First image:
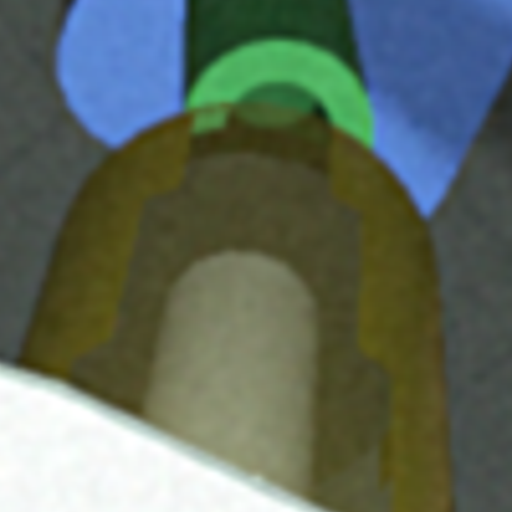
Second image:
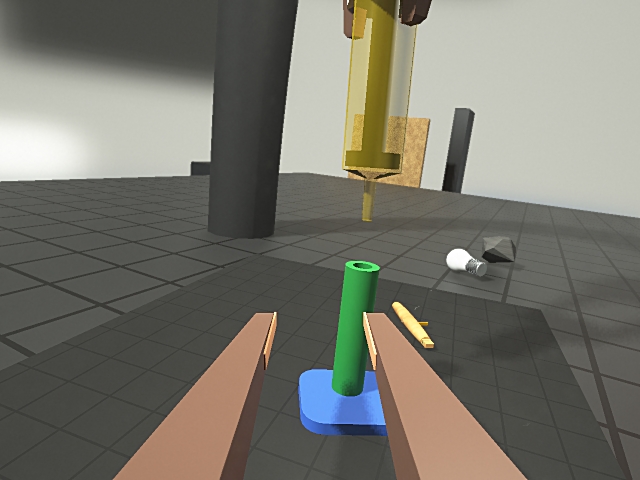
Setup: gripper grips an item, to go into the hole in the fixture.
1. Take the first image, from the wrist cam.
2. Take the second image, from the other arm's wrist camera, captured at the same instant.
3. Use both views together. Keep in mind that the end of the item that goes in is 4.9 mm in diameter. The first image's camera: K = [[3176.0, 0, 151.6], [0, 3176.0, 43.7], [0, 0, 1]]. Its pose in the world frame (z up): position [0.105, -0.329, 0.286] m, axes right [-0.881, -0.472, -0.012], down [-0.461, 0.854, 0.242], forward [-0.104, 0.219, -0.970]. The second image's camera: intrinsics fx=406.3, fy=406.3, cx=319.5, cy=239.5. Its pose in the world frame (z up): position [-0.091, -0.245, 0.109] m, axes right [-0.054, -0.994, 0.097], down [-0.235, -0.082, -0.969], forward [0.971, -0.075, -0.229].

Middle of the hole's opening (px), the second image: (362, 265)
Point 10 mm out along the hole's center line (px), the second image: (365, 242)
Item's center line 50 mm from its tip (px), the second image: (378, 92)
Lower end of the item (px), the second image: (367, 220)
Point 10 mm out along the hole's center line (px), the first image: (281, 173)
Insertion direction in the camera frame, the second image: [-0.10, 0.97, 0.23]
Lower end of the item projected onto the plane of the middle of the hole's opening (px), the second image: (361, 264)
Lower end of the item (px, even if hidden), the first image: (256, 197)

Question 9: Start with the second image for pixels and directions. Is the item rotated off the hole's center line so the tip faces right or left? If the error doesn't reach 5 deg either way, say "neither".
neither

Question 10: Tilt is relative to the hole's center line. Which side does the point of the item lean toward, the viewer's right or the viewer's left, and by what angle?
The viewer's right, 2°
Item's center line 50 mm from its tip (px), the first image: (221, 472)

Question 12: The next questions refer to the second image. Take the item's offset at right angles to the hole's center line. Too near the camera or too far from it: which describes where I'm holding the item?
Too far from it.

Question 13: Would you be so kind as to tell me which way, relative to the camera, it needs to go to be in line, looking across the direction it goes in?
Toward the camera

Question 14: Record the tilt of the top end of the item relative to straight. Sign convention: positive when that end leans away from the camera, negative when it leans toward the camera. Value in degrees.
3°

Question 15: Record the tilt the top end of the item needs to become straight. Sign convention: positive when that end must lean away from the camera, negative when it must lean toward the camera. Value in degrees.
-3°
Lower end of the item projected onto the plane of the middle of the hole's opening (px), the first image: (251, 122)
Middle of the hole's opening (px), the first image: (277, 134)
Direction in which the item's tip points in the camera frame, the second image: [-0.07, 0.98, 0.18]
